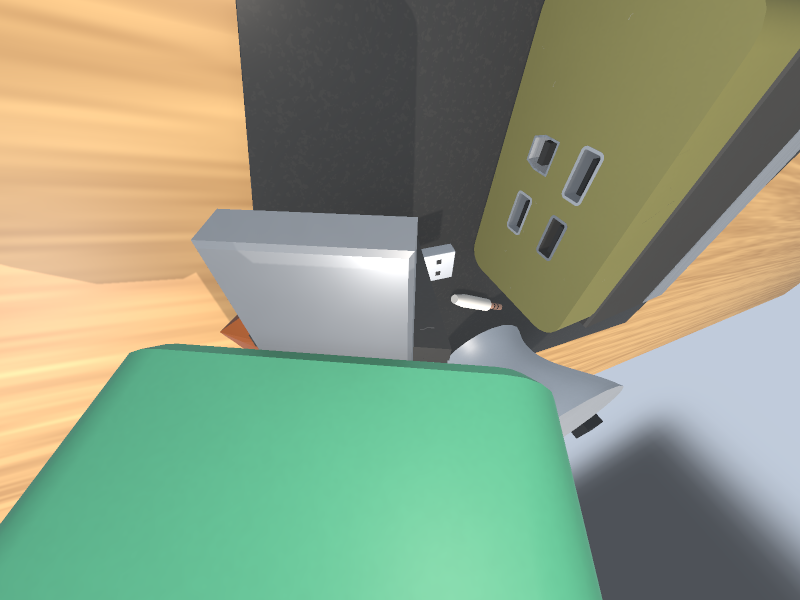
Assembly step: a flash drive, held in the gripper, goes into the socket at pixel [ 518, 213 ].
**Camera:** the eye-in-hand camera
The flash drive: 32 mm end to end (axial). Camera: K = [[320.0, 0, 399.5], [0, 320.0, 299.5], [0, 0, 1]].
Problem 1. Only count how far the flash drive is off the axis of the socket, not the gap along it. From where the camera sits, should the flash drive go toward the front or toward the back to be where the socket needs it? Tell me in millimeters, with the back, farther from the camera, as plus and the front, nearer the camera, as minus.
-12 mm

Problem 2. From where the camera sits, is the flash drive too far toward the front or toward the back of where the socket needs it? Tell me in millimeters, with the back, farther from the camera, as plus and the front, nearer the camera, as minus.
+12 mm

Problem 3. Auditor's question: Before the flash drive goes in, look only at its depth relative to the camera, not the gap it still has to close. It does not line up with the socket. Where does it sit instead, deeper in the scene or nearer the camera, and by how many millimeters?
Deeper in the scene, 12 mm

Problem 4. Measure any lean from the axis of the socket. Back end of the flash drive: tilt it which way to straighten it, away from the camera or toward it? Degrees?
Toward the camera, 10°

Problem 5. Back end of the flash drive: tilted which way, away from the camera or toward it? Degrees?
Away from the camera, 10°

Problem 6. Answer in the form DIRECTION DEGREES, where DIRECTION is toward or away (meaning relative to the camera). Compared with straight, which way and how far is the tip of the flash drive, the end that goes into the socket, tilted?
toward 10

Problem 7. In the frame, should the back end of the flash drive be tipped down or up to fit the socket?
down

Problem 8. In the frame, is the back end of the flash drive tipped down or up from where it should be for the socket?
up

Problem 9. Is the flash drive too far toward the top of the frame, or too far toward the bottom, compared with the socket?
Too far toward the bottom
